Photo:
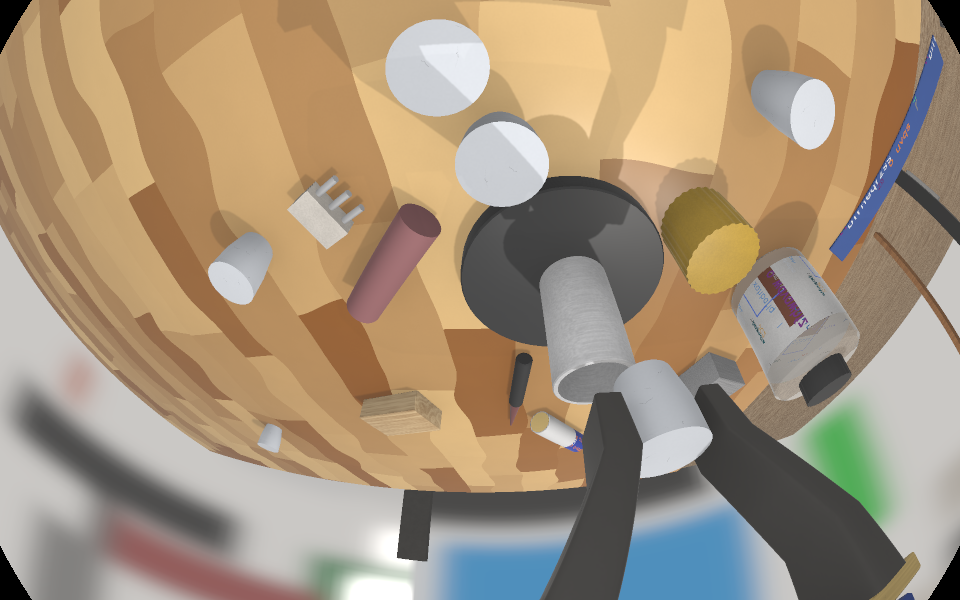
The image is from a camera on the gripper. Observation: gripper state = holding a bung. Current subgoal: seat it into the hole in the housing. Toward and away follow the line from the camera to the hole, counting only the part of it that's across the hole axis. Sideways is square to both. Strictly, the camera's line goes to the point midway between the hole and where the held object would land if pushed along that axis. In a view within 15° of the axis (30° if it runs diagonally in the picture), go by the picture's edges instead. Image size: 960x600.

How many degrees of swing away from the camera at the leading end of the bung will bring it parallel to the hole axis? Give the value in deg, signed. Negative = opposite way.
-10
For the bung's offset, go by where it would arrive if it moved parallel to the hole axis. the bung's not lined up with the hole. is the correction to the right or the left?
to the left
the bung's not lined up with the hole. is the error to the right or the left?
to the right
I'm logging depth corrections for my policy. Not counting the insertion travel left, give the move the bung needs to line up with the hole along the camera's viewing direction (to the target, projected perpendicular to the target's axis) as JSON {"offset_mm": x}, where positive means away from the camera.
{"offset_mm": 2}
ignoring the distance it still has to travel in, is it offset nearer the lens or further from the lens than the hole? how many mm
nearer the lens, 2 mm
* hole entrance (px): (595, 384)
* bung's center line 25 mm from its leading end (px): (665, 448)
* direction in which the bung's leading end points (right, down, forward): [0.06, -0.57, 0.82]
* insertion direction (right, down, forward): [0.03, -0.70, 0.71]
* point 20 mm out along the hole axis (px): (605, 438)
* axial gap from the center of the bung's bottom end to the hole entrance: 5 mm
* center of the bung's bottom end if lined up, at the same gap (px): (598, 397)
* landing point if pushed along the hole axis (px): (639, 369)
